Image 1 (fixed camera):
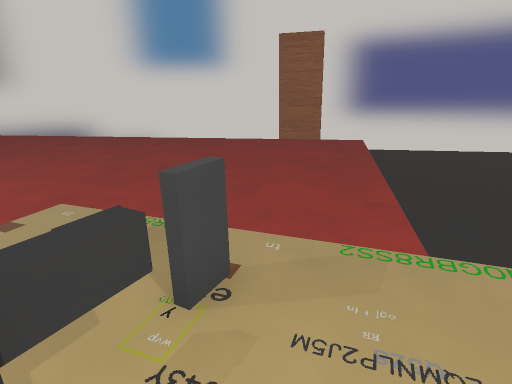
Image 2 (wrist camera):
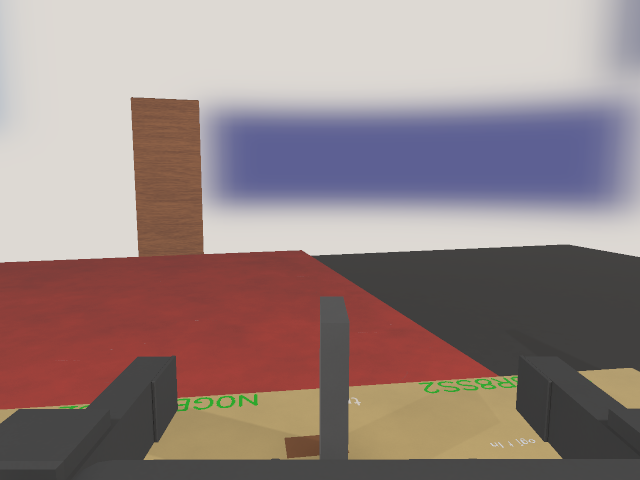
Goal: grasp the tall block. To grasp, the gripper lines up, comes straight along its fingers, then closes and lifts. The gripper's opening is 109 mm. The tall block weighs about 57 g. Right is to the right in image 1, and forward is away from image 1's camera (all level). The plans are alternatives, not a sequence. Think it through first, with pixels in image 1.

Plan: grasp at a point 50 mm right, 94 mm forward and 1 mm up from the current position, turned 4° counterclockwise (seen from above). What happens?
Open fingertips: [139, 149] and [276, 159]
Their height above the table: 99 mm
Way in: clear.
The fingers overlap it by 33 mm from their tips.
Width at the pads: 14 mm
Once gripped, the pads press on it head-on.
Weight: about 57 g
Center of mass: [199, 230]
The pads can hold that.
Answer: It's held firmly, and lifts cleanly.

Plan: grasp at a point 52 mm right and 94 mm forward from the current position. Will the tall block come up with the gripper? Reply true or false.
Open fingertips: [146, 150] and [277, 162]
Their height above the table: 98 mm
Way in: clear.
The fingers overlap it by 34 mm from their tips.
Width at the pads: 13 mm
Once gripped, the pads press on it head-on.
Weight: about 57 g
Center of mass: [199, 230]
The pads can hold that.
Answer: true

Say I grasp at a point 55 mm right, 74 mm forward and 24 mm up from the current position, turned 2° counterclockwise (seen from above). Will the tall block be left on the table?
Open fingertips: [133, 119] and [286, 123]
Their height above the table: 122 mm
Way in: clear.
Between the pads: nothing. They close 19 mm to the side of it.
Answer: Yes

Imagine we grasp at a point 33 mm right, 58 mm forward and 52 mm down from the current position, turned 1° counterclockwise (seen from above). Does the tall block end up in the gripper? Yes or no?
Open fingertips: [109, 234] and [245, 273]
Their height above the table: 46 mm
Way in: clear.
Between the pads: nothing. They close 7 mm short of it.
Answer: No
